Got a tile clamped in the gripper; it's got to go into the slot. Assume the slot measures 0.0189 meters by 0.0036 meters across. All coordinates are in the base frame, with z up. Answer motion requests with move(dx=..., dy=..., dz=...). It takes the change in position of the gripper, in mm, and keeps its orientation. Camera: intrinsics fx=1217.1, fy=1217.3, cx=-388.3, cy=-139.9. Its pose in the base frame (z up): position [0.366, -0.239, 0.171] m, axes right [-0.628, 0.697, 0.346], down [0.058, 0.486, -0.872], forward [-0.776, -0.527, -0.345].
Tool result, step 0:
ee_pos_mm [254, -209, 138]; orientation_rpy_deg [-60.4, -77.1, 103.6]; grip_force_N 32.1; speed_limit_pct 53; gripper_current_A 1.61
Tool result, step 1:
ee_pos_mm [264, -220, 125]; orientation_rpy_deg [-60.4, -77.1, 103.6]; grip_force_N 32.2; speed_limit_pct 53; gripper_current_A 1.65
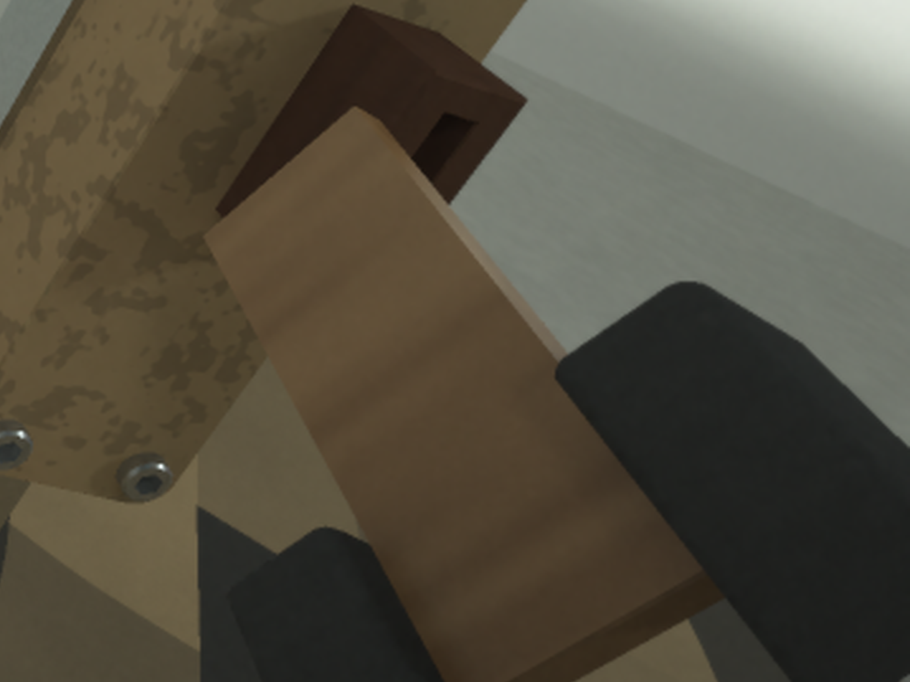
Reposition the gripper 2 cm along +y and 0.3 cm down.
move(dx=0, dy=20, dz=-3)

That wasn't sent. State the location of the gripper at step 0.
[254, -209, 138]

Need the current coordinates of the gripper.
[264, -220, 125]
